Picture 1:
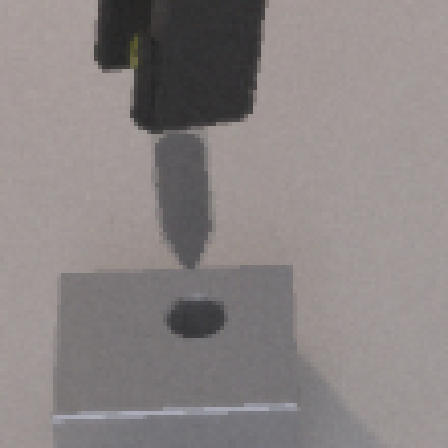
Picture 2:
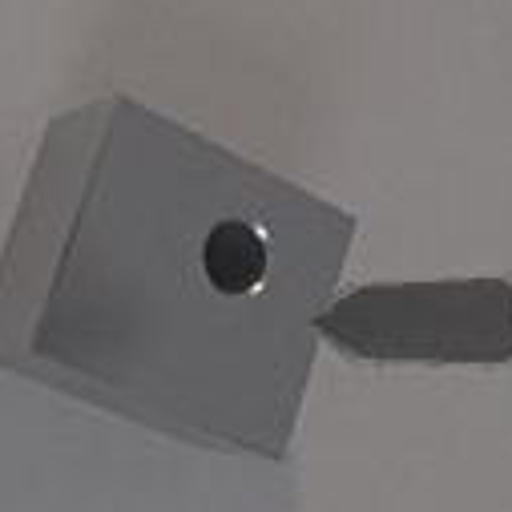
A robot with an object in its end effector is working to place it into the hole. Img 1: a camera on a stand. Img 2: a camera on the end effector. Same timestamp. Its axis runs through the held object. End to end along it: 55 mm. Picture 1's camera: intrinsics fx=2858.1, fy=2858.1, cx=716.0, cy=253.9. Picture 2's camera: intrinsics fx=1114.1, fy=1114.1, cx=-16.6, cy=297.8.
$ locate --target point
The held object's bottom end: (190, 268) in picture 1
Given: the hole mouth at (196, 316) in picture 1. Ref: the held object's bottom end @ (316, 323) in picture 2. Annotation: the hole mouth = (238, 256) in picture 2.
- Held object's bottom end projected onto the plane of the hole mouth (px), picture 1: (197, 354)
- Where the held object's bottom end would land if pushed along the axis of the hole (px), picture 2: (217, 323)

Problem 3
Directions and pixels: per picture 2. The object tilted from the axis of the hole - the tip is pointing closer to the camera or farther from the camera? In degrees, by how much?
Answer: Farther, 1°

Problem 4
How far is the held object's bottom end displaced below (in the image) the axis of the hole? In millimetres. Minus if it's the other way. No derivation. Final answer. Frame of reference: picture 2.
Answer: +10.2

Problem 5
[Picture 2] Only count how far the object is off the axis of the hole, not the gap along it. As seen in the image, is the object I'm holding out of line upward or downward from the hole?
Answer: downward
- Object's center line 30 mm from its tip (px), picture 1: (179, 150)
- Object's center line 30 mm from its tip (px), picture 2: (491, 320)
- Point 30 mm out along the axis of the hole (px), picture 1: (187, 205)
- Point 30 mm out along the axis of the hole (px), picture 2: (372, 243)

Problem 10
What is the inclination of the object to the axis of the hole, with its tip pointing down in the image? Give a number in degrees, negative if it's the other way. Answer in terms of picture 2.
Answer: 0

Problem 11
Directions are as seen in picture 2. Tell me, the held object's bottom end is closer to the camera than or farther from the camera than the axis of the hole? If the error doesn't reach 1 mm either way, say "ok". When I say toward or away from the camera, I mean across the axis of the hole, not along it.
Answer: Closer

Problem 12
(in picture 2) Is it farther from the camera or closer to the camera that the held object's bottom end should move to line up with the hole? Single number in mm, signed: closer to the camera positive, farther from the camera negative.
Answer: -4.5
